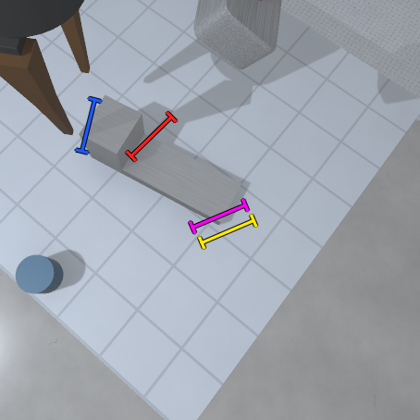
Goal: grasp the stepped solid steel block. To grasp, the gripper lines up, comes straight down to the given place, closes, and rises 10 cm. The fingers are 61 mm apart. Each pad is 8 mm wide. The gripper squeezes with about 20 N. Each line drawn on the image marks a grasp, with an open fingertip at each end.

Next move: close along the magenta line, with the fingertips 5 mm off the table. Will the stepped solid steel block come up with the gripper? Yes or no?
No
